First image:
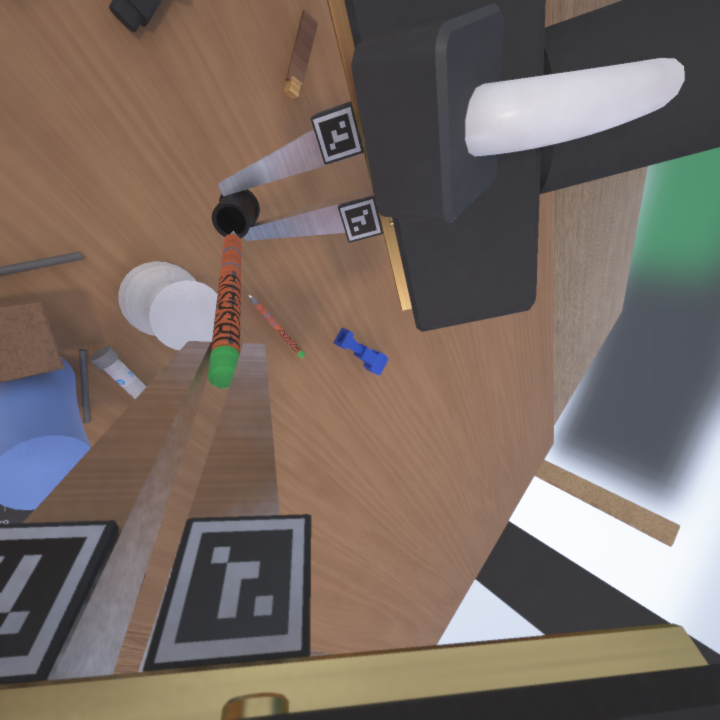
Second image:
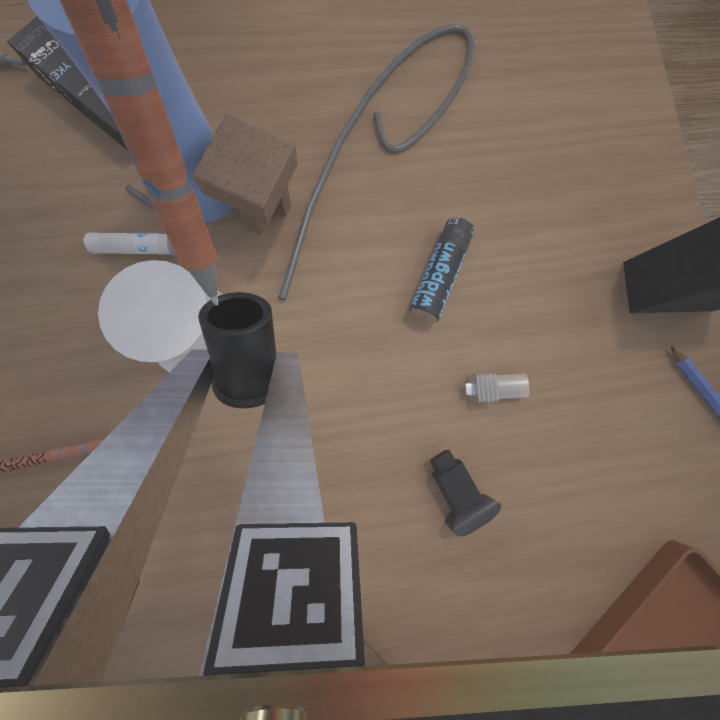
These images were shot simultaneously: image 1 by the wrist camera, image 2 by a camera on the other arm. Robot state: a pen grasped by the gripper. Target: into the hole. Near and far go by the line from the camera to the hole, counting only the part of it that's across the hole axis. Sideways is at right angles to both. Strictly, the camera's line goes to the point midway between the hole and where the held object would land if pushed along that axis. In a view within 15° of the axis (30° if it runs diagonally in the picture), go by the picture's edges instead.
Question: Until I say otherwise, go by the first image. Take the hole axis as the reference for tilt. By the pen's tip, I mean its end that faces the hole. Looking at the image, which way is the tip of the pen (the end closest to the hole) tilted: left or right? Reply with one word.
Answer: left
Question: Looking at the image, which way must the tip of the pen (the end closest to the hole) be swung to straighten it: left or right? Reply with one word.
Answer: right
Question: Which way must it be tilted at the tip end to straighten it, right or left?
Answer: right
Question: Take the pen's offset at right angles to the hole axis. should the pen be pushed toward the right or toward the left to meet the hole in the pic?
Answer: toward the left
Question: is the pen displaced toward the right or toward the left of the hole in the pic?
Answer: toward the right
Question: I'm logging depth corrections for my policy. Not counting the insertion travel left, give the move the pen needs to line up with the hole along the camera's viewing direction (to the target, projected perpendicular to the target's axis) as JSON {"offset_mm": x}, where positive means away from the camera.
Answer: {"offset_mm": -2.9}
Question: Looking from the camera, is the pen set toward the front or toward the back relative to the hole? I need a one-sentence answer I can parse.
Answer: It is set toward the back.
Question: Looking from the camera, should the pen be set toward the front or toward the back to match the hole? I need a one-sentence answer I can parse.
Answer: It should be set toward the front.
